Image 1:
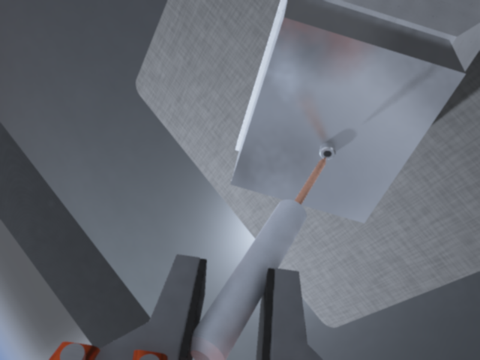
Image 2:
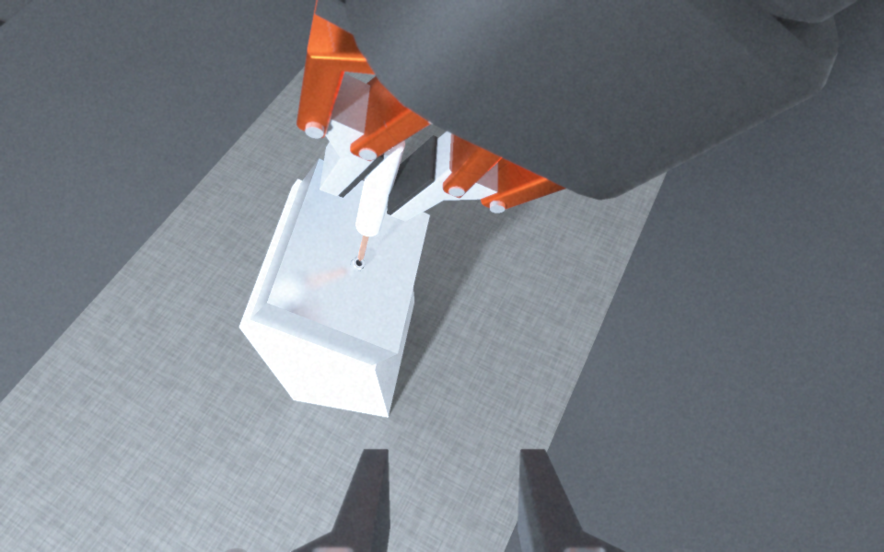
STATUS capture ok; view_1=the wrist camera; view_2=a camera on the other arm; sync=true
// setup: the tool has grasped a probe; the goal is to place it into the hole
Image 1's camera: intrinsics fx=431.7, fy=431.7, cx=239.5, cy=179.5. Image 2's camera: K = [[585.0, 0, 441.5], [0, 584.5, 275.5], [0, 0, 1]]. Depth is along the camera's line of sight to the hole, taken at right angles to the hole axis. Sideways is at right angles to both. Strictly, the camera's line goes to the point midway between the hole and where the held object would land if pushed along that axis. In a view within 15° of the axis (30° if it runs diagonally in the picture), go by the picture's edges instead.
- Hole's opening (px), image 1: (327, 153)
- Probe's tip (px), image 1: (325, 157)
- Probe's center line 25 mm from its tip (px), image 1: (300, 199)
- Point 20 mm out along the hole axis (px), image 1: (327, 191)
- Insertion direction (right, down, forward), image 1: [0.15, -0.66, 0.74]
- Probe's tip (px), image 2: (359, 261)
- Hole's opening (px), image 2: (359, 262)
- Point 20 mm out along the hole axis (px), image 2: (380, 245)
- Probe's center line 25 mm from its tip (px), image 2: (366, 233)
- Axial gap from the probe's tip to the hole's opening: 2.1 mm
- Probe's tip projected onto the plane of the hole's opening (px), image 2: (357, 262)
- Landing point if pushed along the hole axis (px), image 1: (325, 153)
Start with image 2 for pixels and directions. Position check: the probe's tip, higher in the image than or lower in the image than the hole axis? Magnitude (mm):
0.4 mm higher
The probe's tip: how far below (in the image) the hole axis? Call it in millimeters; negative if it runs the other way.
-0.4
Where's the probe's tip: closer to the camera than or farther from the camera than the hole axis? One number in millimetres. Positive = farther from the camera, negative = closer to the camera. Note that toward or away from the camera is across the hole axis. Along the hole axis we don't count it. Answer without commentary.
-0.5
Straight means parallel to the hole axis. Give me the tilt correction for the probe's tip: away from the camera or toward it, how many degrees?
Toward the camera, 11.3°
